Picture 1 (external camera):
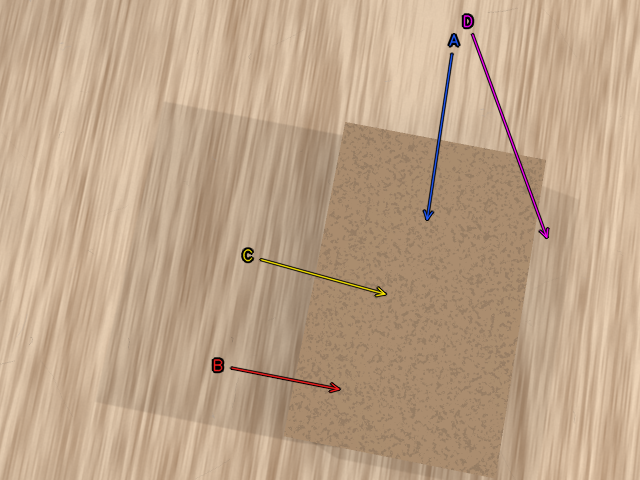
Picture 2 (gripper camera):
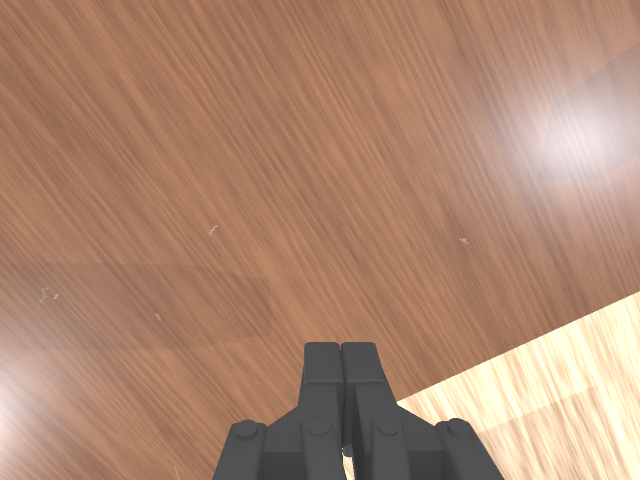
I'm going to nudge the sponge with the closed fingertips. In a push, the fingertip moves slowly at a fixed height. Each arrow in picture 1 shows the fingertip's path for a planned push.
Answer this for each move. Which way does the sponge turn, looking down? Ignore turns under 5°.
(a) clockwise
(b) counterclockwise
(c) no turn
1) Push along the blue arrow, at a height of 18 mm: c
